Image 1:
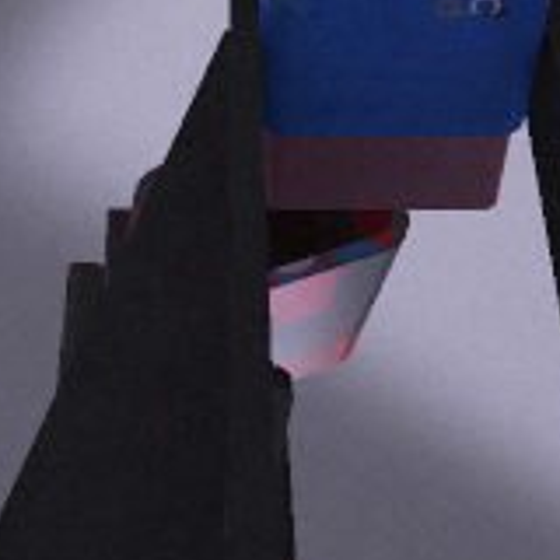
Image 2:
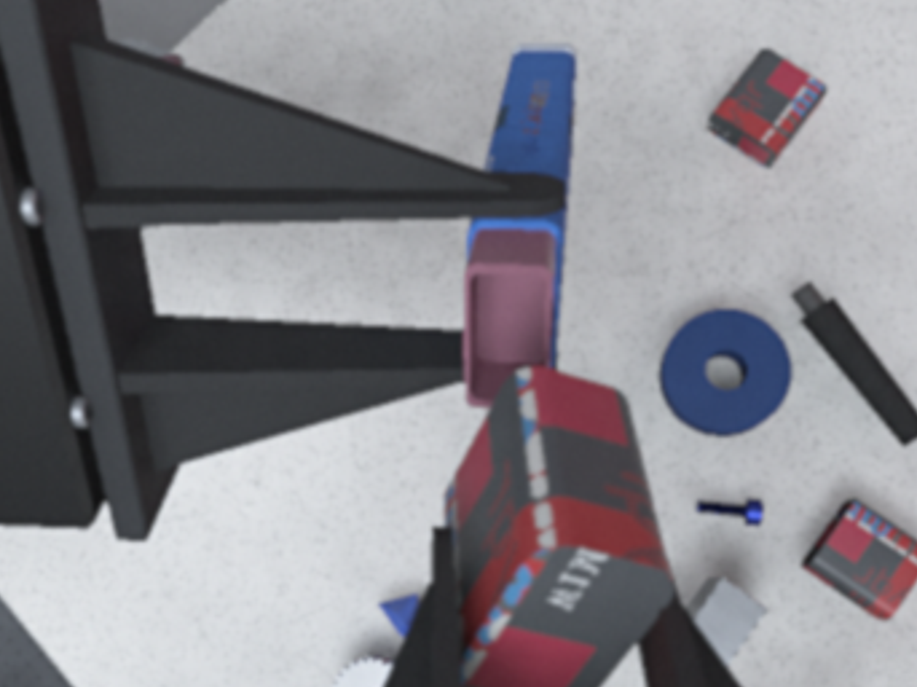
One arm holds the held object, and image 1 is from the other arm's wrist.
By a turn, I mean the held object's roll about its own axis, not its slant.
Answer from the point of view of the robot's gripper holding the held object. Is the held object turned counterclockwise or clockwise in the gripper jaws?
clockwise
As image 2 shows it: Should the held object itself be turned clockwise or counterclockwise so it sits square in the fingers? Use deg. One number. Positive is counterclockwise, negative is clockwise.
20
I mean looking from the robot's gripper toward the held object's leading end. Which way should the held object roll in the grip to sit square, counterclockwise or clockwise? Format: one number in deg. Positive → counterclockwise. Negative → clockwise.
20
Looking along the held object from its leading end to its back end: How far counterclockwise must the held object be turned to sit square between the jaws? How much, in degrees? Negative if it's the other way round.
-20
